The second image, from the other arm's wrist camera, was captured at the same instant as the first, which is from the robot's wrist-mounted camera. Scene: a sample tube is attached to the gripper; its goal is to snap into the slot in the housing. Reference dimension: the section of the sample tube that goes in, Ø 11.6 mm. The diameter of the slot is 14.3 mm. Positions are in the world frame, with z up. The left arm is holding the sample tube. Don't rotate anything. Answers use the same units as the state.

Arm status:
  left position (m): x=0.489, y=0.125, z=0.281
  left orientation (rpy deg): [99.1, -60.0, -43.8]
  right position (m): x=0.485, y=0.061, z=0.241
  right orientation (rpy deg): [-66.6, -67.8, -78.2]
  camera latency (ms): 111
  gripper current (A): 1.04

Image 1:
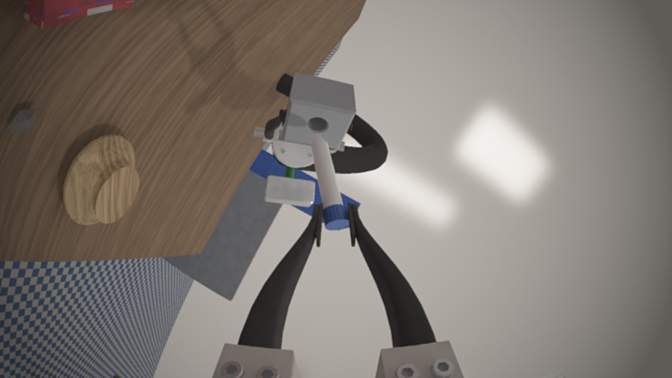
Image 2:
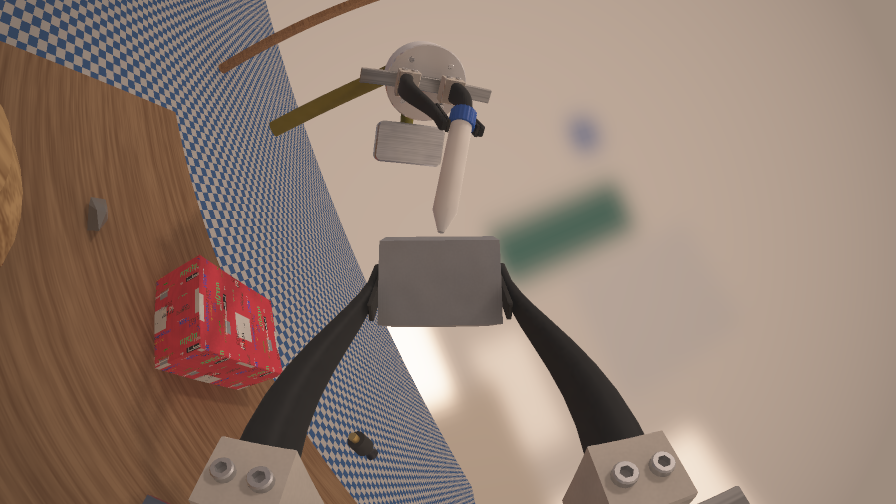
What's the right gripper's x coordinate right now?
0.485 m
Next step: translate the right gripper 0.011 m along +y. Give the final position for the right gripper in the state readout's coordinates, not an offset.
x=0.485, y=0.072, z=0.241
